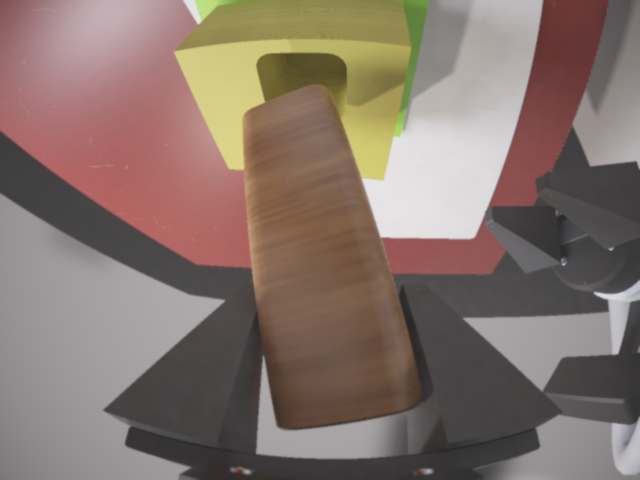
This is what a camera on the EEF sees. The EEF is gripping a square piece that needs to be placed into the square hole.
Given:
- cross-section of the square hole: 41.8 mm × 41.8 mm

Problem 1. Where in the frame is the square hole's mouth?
(302, 88)

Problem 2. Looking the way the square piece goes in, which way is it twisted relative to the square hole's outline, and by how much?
Counterclockwise, 13°

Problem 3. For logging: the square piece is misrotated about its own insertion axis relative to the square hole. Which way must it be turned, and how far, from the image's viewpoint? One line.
clockwise 13 degrees

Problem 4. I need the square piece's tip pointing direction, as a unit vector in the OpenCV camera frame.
[-0.19, -0.89, 0.42]

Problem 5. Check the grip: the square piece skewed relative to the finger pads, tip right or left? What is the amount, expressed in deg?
12° left

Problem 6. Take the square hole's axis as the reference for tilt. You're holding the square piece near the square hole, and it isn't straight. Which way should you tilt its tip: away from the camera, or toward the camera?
toward

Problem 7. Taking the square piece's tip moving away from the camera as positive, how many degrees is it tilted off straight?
7°

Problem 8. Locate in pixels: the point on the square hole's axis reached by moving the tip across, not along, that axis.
(294, 116)

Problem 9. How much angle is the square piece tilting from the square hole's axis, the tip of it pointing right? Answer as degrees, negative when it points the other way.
-18

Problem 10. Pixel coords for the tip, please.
(295, 126)

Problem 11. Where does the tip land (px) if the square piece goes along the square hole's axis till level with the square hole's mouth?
(303, 99)

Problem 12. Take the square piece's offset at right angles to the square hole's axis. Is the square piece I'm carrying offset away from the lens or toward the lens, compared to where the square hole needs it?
It's offset away from the lens.

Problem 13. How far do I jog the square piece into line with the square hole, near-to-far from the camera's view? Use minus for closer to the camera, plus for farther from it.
-6 mm

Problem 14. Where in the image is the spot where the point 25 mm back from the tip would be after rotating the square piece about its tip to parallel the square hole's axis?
(284, 169)

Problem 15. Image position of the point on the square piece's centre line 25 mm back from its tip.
(304, 167)

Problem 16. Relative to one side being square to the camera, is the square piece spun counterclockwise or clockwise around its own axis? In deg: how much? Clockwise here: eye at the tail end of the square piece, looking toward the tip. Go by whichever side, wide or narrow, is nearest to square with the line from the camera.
11° counterclockwise

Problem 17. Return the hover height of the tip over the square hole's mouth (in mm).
20

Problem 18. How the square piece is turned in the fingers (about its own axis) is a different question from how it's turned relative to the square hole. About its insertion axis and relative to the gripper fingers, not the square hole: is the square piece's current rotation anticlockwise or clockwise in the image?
anticlockwise

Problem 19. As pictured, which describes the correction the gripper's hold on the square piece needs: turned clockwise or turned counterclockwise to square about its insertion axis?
It needs to be turned clockwise.
